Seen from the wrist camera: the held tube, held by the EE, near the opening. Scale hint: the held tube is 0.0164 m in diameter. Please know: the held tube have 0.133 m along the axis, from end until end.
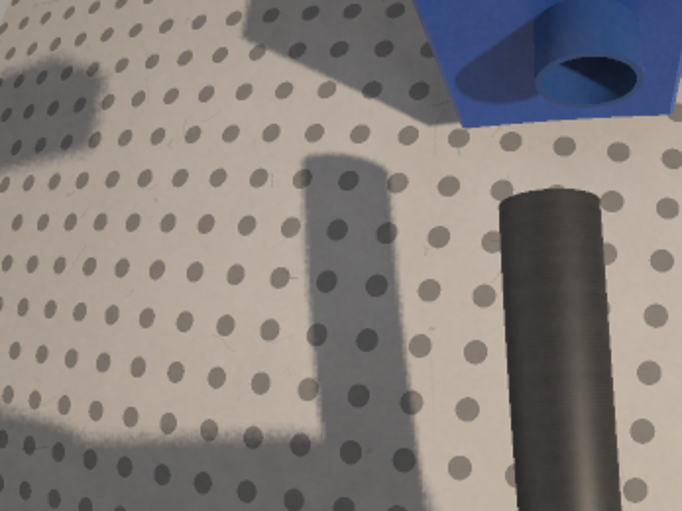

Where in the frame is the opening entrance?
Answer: [589, 81]

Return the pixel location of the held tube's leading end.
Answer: [549, 204]

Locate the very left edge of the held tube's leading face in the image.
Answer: [498, 208]

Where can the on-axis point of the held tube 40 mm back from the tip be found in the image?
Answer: [565, 453]

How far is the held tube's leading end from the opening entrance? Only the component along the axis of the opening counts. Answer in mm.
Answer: 25.4 mm

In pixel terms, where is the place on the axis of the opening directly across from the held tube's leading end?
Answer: [598, 210]

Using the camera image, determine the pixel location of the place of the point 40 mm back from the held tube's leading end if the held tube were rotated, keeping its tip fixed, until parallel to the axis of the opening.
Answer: [562, 454]

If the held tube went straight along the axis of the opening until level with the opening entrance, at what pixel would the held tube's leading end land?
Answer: [543, 72]

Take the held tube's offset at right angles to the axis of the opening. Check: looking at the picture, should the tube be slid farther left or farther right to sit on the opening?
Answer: Farther right

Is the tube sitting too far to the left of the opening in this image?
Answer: Yes

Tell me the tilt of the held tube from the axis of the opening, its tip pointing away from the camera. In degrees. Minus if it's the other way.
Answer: -5

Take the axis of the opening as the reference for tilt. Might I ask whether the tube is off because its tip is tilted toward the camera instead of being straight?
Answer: Yes

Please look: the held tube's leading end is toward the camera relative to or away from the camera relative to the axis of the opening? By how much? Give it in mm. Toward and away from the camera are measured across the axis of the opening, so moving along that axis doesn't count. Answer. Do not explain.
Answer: toward, 4.3 mm
